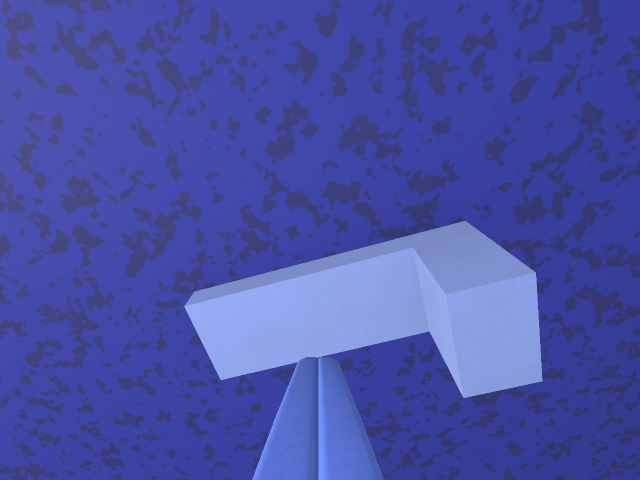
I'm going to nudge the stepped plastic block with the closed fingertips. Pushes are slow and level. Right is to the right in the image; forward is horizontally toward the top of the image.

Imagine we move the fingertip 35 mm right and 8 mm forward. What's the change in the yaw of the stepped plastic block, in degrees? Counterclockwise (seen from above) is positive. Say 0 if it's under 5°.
0

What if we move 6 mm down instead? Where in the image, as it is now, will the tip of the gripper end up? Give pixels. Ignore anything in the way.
[318, 350]

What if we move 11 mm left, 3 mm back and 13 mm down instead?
[280, 343]

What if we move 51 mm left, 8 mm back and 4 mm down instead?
[130, 378]

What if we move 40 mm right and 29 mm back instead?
[459, 446]

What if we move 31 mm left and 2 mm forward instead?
[196, 360]
